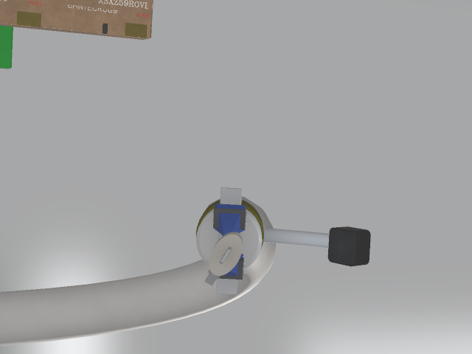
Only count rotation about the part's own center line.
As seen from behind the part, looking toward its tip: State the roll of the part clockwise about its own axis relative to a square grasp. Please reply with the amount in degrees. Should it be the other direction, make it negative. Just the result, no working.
-28
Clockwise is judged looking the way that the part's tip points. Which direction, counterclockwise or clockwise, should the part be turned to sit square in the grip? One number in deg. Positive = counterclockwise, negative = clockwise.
-28
